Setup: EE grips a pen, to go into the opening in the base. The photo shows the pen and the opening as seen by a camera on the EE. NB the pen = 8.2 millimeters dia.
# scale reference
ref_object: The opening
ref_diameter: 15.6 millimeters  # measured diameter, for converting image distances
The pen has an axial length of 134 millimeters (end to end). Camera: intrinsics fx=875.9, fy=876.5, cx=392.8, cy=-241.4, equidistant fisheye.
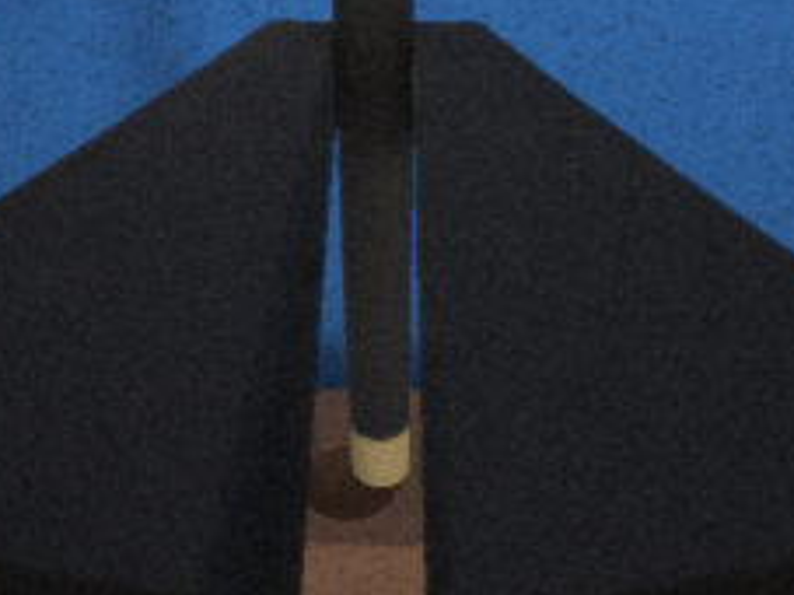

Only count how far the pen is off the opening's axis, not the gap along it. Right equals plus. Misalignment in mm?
4.9 mm
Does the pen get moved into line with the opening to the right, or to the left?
left
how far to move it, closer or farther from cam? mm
farther, 2.6 mm
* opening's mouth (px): [347, 480]
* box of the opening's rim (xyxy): [296, 443, 398, 519]
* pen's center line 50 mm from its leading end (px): [376, 231]
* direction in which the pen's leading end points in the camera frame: [0.00, 0.99, 0.16]
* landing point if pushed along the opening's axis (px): [381, 492]
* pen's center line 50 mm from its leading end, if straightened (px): [376, 229]
